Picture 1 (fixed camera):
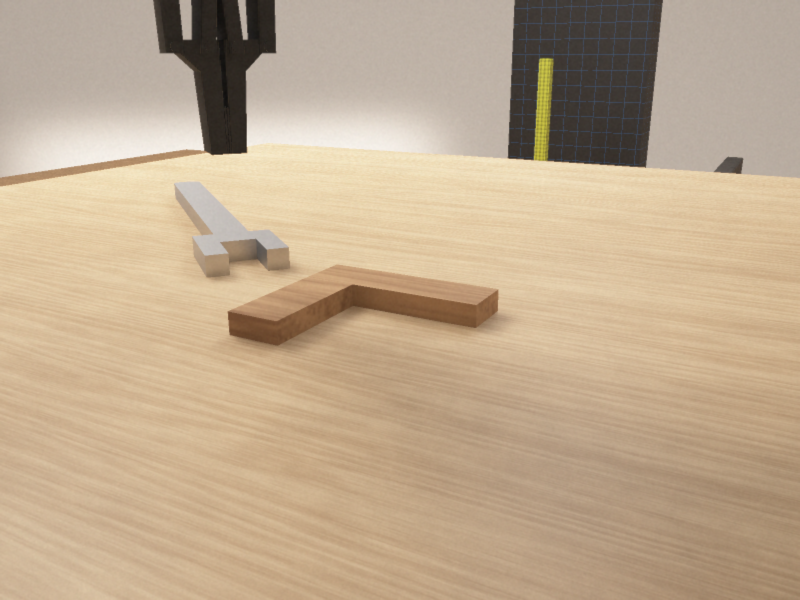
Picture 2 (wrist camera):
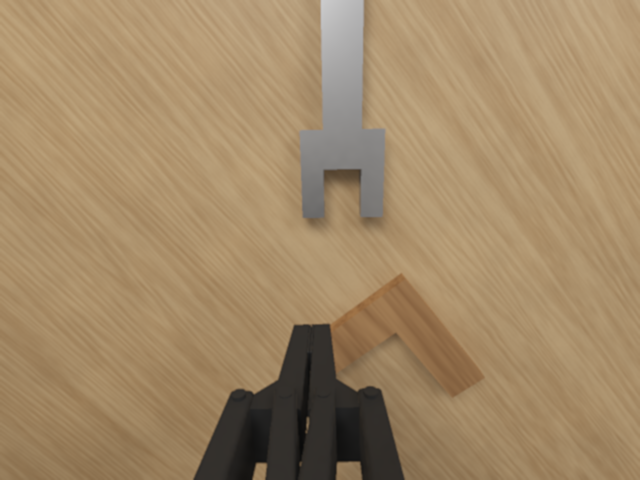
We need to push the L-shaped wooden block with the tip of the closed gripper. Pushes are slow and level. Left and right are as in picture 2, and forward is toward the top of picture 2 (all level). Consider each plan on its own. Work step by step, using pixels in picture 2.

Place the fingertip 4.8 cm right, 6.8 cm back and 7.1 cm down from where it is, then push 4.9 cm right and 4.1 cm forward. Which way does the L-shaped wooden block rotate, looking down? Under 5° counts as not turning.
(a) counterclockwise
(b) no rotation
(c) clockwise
Center of mass: (395, 337)
Path: (384, 371) to (459, 322)
Looking along the push, its line passes 1.8 cm right of the center of mass.
Pushing on the right turns it counterclockwise.
Answer: a

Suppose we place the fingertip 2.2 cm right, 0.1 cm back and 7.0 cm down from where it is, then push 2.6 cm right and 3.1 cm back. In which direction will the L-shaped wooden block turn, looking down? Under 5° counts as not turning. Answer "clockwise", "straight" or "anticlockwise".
Center of mass: (395, 337)
Path: (349, 287) to (385, 329)
Looking along the push, its line passes 0.1 cm right of the center of mass.
That leaves almost no lever to turn it.
Answer: straight

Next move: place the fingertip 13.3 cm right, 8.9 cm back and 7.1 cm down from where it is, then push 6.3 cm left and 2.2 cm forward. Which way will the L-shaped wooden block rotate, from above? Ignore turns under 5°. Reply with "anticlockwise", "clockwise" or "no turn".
Center of mass: (395, 337)
Path: (498, 399) to (415, 372)
Looking along the push, its line passes 2.1 cm left of the center of mass.
Pushing on the left turns it clockwise.
Answer: clockwise

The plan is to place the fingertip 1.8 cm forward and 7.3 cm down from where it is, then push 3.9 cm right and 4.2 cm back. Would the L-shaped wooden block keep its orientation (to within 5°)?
Center of mass: (395, 337)
Path: (316, 259) to (373, 316)
Looking along the push, its line passes 0.1 cm right of the center of mass.
That leaves almost no lever to turn it.
Answer: Yes.

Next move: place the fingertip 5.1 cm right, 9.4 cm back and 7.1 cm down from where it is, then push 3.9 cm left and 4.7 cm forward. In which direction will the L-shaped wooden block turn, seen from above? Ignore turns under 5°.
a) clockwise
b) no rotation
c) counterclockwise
Center of mass: (395, 337)
Path: (385, 402) to (334, 346)
Looking along the push, its line passes 3.8 cm left of the center of mass.
Pushing on the left turns it clockwise.
Answer: a
